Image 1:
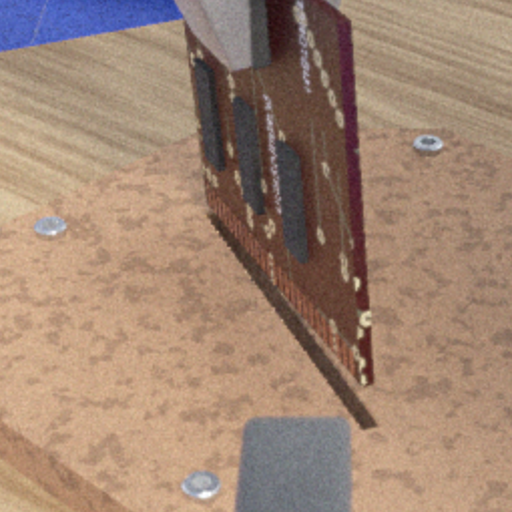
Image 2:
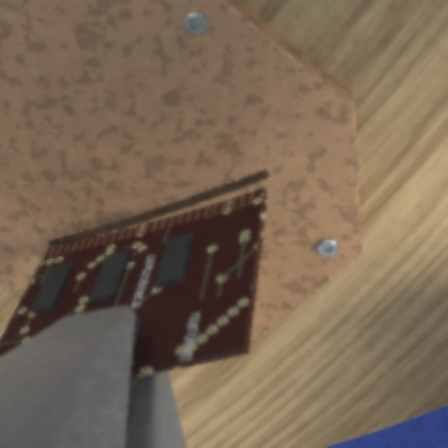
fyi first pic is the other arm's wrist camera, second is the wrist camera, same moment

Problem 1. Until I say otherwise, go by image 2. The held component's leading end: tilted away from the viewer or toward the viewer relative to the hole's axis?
Toward

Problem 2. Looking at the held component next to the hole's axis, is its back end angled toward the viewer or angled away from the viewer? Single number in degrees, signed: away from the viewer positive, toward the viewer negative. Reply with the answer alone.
4.7

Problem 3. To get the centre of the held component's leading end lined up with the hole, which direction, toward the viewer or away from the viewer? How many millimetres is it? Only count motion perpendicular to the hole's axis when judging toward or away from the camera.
0.2 mm toward

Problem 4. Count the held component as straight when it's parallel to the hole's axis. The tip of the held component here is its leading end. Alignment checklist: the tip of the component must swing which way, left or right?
left

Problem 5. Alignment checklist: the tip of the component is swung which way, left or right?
right

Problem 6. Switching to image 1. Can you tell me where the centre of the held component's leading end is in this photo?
(282, 286)

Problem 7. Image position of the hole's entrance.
(284, 309)

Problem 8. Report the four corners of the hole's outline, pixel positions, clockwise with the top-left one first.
(205, 213), (219, 210), (378, 424), (362, 428)

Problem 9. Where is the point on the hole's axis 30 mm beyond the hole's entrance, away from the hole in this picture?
(280, 103)

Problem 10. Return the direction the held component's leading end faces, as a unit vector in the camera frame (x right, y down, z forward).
[0.05, 0.82, 0.57]

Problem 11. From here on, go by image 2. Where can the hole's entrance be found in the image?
(153, 214)

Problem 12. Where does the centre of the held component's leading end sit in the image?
(151, 224)

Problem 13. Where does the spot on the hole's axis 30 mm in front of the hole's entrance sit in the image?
(129, 299)

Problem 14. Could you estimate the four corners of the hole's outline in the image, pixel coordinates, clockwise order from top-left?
(47, 241), (264, 170), (269, 178), (53, 249)

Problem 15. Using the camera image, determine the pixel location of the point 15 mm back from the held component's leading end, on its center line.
(136, 269)

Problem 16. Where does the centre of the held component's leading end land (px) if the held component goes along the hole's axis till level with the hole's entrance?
(154, 215)

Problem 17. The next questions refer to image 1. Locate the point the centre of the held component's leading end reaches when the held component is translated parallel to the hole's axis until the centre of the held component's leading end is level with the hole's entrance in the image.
(283, 310)

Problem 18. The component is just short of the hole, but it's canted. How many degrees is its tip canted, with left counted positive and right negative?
-3.8°

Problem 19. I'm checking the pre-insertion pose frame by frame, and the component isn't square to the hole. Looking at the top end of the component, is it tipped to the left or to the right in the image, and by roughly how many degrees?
To the left, about 3.8°
